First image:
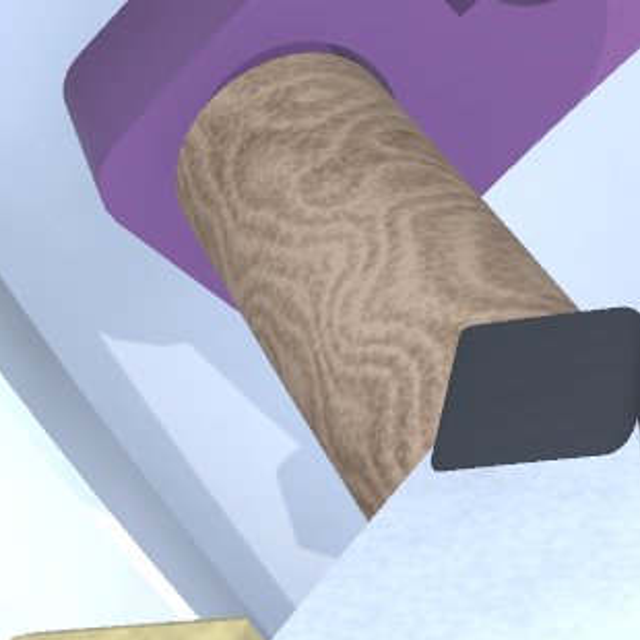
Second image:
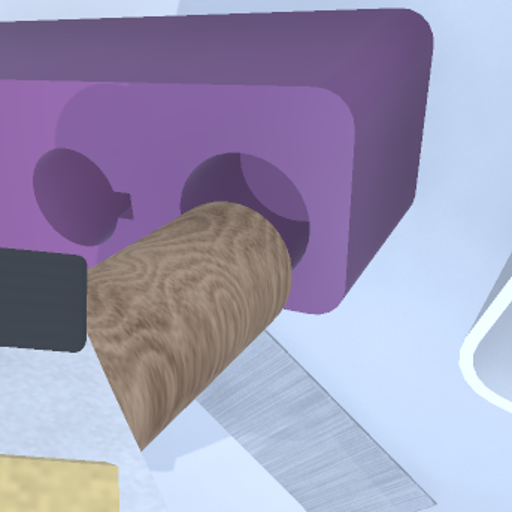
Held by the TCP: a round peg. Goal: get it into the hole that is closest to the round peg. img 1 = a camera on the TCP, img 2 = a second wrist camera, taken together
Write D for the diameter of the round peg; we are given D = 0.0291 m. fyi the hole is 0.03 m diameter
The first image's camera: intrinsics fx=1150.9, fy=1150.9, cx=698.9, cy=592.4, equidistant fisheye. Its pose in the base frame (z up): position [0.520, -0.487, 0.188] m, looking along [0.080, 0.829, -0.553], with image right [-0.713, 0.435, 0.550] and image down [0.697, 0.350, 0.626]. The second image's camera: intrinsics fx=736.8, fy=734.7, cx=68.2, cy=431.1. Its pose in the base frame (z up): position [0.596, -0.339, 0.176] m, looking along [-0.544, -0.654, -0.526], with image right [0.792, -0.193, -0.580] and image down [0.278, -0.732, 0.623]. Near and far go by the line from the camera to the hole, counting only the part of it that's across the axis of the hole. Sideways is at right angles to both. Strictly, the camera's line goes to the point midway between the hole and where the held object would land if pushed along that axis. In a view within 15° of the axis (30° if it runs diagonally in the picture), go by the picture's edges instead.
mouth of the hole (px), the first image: (296, 147)
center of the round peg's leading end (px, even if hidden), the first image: (280, 148)
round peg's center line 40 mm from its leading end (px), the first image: (422, 343)
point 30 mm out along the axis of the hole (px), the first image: (371, 234)
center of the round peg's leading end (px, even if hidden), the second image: (227, 269)
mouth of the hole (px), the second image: (241, 221)
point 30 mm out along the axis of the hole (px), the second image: (170, 295)
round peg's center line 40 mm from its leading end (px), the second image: (134, 340)
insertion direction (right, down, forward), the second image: [0.58, -0.62, 0.53]
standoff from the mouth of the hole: 9 mm
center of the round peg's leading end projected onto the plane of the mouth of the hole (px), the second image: (246, 247)
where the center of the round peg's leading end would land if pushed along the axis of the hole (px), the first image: (261, 125)
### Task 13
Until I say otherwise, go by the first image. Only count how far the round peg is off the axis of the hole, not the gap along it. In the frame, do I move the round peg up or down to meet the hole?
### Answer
down
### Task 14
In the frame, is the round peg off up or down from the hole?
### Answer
up
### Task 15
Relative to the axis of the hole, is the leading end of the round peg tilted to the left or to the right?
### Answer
left
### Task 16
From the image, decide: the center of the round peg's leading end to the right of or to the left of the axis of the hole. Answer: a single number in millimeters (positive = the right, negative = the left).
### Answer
-4
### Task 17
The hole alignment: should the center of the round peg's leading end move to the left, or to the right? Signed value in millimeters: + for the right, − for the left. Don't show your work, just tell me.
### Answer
4
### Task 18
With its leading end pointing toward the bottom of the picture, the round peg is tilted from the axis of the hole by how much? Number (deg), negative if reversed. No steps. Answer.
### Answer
-13
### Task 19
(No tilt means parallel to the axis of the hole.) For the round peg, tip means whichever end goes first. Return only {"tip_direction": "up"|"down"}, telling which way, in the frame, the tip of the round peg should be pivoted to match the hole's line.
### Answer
{"tip_direction": "down"}
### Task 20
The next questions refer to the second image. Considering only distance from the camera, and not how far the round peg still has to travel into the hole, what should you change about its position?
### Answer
Move it closer to the camera
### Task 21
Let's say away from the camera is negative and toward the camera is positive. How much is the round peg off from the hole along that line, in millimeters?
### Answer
-4 mm
